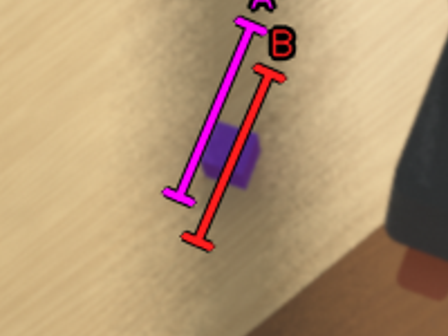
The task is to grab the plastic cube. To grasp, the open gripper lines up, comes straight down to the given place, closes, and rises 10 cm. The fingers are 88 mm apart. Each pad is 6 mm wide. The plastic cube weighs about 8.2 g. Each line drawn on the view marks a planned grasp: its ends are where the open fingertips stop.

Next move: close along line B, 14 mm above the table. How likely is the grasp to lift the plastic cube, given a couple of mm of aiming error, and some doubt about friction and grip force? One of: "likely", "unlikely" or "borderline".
likely
